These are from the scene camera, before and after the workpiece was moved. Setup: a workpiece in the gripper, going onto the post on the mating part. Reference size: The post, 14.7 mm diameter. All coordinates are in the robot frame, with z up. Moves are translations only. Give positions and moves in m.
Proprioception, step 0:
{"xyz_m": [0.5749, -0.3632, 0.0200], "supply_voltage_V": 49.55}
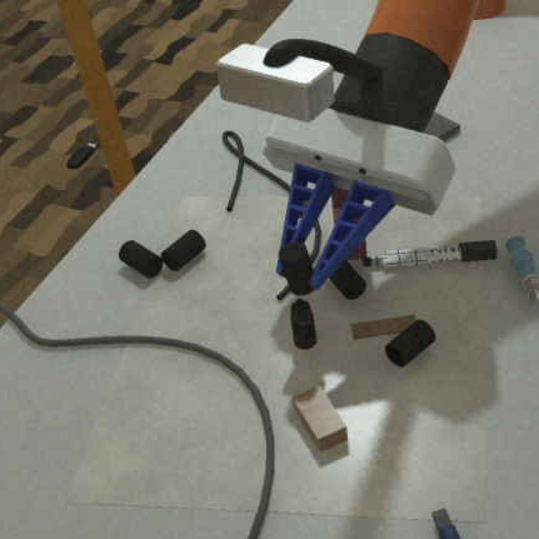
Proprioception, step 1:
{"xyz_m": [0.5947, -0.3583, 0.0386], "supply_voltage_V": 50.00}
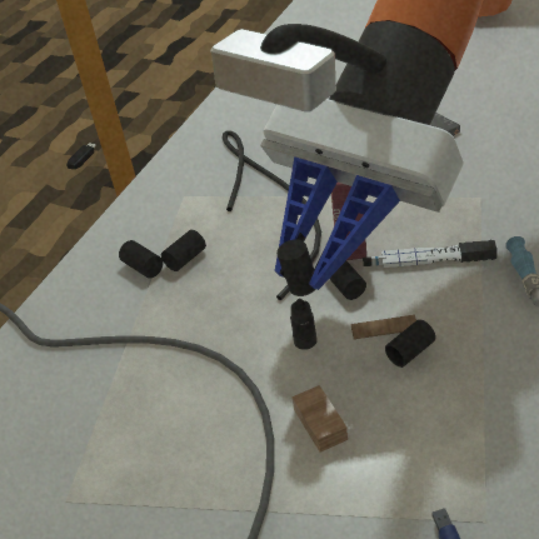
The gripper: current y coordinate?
-0.3583
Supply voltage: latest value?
50.00 V
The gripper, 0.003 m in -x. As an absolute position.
[0.5917, -0.3583, 0.0386]
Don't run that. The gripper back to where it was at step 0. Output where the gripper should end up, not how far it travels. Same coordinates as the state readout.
[0.5749, -0.3632, 0.0200]
